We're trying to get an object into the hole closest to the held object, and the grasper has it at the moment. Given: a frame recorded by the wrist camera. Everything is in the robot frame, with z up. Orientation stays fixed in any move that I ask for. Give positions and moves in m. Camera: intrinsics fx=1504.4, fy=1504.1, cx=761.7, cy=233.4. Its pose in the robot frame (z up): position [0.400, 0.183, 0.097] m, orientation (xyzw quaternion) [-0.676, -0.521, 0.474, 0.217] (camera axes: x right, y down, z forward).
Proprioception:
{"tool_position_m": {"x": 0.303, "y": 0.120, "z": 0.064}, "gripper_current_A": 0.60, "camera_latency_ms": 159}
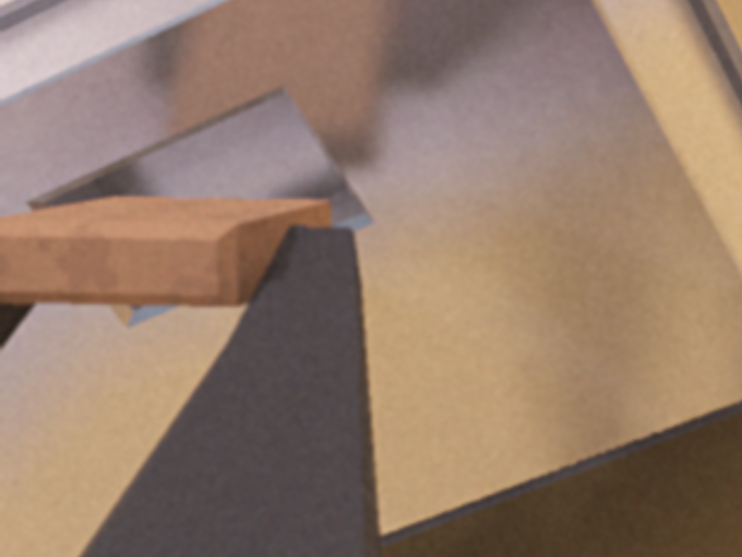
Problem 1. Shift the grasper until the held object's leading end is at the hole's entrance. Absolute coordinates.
{"x": 0.297, "y": 0.115, "z": 0.064}
